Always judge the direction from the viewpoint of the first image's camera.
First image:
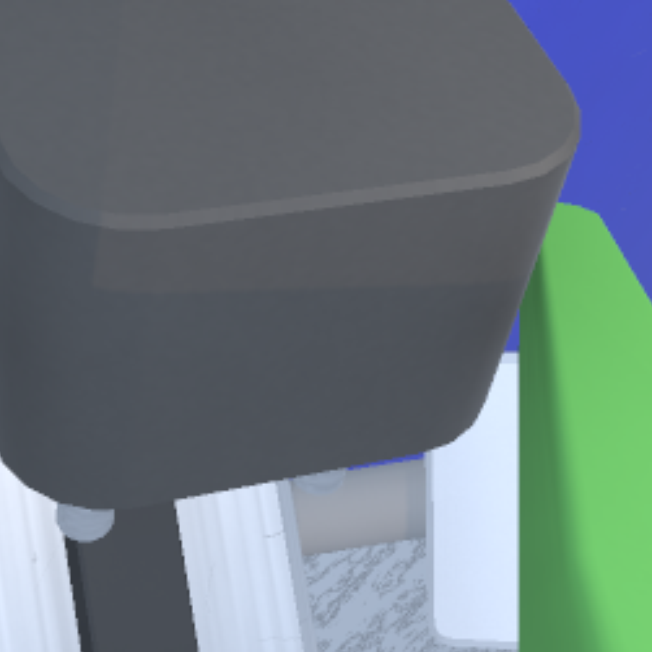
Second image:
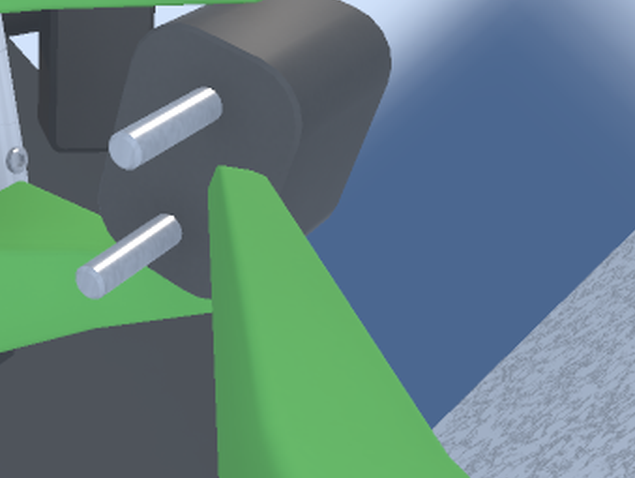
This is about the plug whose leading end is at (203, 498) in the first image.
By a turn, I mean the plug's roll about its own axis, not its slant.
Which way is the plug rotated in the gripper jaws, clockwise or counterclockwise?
counterclockwise
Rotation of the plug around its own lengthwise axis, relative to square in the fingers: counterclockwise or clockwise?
counterclockwise
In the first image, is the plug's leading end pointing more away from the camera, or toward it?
away
